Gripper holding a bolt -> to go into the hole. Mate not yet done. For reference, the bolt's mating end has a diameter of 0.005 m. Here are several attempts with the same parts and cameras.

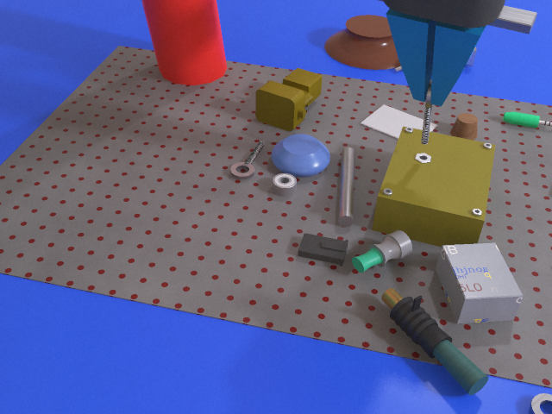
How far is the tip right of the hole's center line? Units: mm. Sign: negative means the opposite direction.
-1
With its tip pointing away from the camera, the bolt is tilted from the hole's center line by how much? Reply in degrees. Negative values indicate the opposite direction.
2
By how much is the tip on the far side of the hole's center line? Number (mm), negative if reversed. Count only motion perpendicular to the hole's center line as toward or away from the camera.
0
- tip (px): (424,142)
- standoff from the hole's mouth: 12 mm

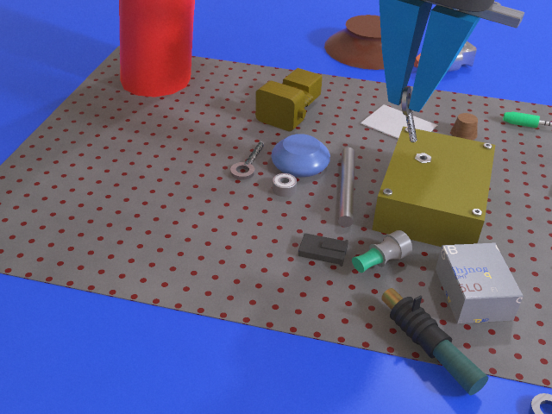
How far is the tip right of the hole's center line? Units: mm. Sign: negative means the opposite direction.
-9
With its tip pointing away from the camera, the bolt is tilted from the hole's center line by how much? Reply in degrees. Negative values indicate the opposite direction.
17
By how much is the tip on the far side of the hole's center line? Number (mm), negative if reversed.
1
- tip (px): (413,140)
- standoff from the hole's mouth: 12 mm

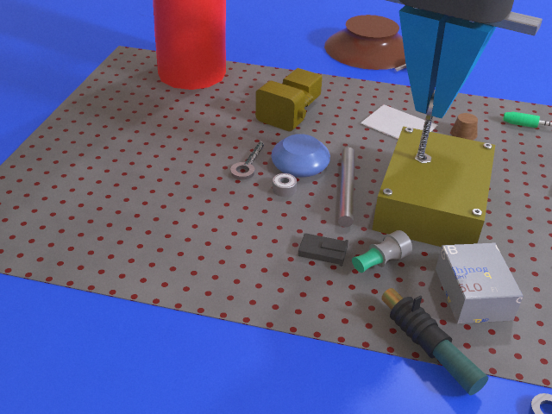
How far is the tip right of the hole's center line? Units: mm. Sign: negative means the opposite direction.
-2
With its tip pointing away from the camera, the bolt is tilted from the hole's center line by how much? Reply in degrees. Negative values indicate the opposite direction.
-6
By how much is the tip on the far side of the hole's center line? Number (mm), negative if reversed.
-2
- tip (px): (420,156)
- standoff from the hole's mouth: 1 mm

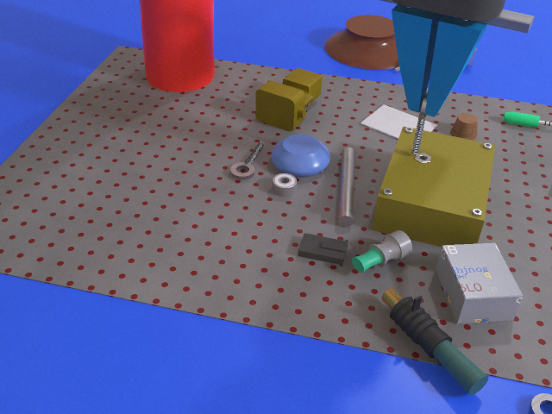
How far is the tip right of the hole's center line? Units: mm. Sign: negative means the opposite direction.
-7
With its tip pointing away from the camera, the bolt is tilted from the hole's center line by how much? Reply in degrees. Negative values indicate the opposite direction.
0
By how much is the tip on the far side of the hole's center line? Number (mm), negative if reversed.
2
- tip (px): (414,152)
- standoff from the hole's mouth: 2 mm

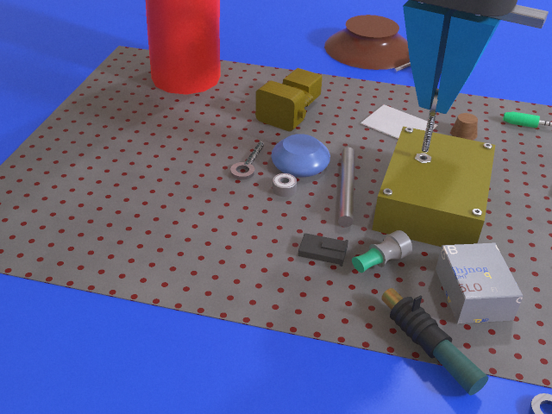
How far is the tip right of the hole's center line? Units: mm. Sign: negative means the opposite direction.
0
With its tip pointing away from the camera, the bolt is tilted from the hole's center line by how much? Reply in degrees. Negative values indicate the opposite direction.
0
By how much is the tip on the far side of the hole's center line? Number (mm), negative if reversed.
0
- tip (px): (424,150)
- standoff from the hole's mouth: 6 mm

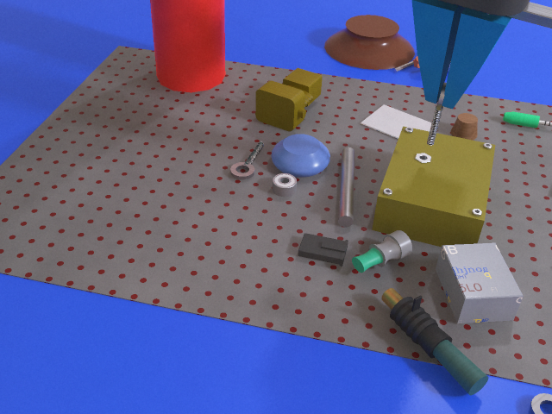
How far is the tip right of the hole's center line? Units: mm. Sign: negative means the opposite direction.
3
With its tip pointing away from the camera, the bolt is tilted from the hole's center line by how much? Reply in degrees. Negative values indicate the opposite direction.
4
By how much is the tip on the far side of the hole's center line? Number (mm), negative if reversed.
-2
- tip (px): (430,143)
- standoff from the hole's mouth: 14 mm

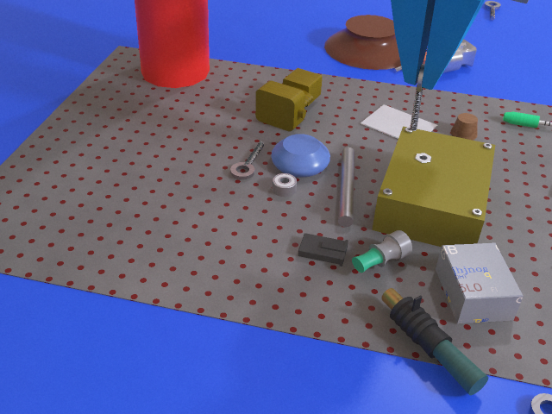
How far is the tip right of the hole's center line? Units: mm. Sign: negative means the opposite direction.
-11
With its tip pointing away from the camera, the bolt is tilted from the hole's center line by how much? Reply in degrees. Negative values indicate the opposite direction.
-3
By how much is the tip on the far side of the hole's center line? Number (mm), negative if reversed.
4
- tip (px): (413,129)
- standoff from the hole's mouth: 19 mm

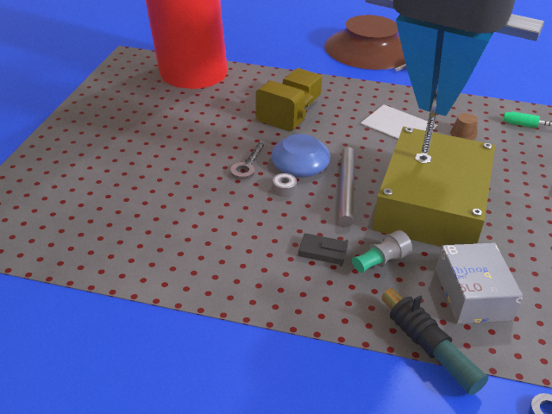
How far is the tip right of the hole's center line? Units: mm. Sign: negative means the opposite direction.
0
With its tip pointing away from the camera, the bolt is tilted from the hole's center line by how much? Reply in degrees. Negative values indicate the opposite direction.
0
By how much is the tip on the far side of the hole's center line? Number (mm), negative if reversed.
0
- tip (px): (424,151)
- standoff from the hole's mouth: 5 mm
